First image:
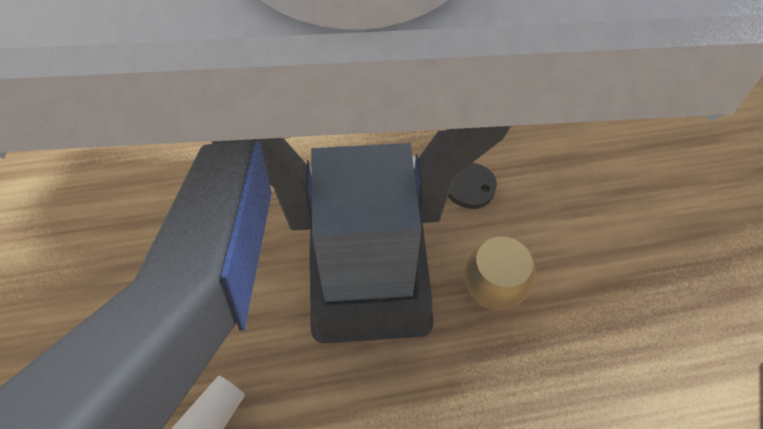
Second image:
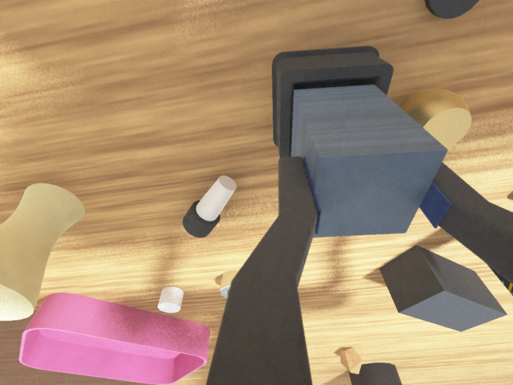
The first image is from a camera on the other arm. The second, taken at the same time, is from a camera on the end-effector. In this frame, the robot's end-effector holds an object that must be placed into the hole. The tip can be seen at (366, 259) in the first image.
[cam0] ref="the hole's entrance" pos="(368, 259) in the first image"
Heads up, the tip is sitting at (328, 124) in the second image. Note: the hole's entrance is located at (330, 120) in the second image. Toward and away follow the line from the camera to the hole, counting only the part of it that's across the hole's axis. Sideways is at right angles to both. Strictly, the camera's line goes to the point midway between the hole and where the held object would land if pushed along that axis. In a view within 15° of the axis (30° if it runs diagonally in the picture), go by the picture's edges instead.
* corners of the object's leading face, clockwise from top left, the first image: (322, 225), (404, 220), (412, 296), (324, 301)
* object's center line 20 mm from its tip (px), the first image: (365, 233)
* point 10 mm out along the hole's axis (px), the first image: (368, 247)
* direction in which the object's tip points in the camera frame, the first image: [-0.01, 0.51, 0.86]
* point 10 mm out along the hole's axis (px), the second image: (335, 131)
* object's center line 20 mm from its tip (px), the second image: (341, 148)
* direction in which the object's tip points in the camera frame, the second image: [-0.01, -0.65, 0.76]
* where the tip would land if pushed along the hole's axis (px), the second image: (327, 122)
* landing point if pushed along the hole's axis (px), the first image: (366, 261)
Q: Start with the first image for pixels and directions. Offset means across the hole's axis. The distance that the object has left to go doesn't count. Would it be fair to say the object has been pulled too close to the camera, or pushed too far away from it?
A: pulled
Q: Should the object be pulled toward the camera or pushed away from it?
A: pushed
